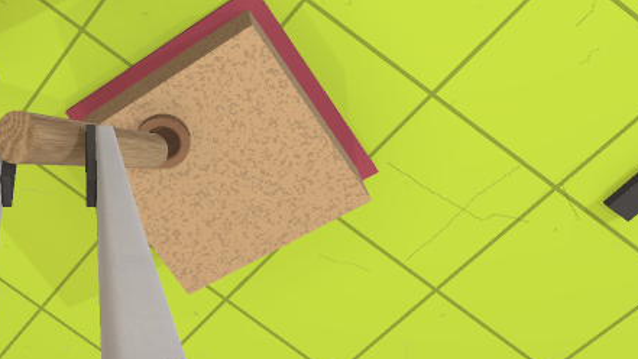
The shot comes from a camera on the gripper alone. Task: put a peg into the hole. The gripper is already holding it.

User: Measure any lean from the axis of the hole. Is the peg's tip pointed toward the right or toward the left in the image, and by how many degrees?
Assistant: Toward the right, 19°
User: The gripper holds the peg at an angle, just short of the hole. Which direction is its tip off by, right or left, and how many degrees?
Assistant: Right, 19 degrees
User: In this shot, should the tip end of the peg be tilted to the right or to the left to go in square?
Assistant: It should be tilted to the left.
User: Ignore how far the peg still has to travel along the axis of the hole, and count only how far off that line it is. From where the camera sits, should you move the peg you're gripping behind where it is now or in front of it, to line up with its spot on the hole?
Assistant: Behind
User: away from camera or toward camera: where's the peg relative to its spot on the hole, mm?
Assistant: toward camera, 1.2 mm
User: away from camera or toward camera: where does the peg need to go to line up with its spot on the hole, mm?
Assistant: away from camera, 1.2 mm
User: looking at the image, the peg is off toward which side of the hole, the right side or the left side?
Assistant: the left side
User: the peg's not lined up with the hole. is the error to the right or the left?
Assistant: to the left
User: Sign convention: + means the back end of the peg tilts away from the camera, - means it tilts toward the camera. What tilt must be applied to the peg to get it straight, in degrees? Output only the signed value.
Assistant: +21
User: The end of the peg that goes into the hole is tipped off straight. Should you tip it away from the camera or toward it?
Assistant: toward
